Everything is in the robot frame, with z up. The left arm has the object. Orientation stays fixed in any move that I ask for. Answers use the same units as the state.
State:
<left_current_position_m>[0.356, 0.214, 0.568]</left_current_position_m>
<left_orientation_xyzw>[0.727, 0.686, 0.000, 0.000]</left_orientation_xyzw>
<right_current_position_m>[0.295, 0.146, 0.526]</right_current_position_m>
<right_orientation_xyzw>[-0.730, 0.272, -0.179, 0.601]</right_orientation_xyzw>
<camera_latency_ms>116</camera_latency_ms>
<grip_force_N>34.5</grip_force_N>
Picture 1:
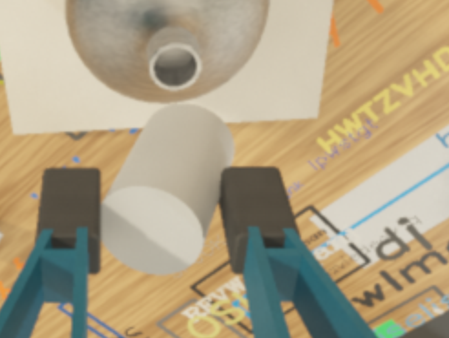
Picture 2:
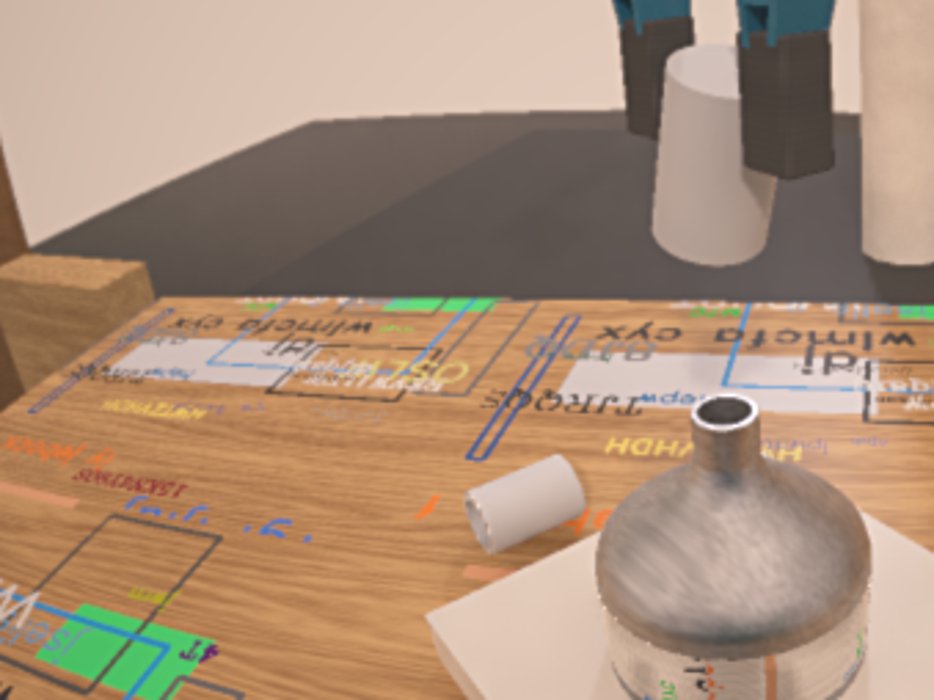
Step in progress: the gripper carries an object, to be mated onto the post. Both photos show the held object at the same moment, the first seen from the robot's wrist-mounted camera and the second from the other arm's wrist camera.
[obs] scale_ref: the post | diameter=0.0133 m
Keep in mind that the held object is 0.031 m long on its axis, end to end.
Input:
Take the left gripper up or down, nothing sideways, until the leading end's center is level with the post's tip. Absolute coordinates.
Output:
[0.356, 0.214, 0.532]
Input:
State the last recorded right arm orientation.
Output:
[-0.730, 0.272, -0.179, 0.601]
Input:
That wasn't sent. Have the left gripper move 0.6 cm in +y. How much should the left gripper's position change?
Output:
[0.000, 0.006, 0.000]
